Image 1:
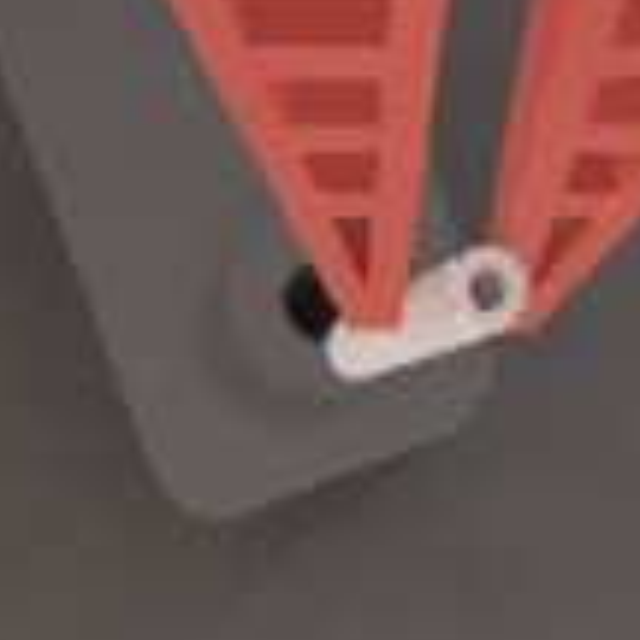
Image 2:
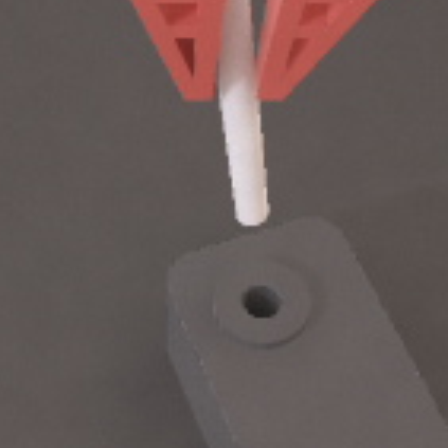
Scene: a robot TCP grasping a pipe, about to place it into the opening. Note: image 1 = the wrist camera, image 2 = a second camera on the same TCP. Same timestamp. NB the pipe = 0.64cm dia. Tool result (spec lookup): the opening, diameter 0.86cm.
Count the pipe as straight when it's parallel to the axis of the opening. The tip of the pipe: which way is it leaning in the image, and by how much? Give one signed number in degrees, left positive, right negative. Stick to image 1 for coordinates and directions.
10°

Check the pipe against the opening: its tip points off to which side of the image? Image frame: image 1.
Left

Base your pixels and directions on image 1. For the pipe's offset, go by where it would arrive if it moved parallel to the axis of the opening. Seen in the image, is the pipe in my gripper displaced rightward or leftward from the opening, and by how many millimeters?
Rightward, 4 mm

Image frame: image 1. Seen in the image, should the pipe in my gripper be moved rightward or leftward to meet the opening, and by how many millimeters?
Leftward, 4 mm

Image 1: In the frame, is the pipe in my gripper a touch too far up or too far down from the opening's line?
down
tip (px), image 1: [356, 347]
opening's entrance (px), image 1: [318, 300]
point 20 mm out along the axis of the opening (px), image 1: [318, 280]
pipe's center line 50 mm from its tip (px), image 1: [480, 292]
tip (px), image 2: [252, 213]
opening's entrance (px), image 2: [262, 300]
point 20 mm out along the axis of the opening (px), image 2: [273, 243]
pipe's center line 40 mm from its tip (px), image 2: [233, 49]
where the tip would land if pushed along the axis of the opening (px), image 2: [242, 275]
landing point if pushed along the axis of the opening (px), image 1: [352, 360]

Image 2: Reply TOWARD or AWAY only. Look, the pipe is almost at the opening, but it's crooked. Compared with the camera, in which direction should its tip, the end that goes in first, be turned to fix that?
TOWARD

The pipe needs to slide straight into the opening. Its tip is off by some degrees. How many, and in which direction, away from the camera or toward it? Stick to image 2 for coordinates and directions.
2 degrees, away from the camera.

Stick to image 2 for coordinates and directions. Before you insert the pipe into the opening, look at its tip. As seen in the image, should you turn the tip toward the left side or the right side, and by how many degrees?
The left side, 10 degrees

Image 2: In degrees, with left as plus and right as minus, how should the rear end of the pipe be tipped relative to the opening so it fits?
-10°
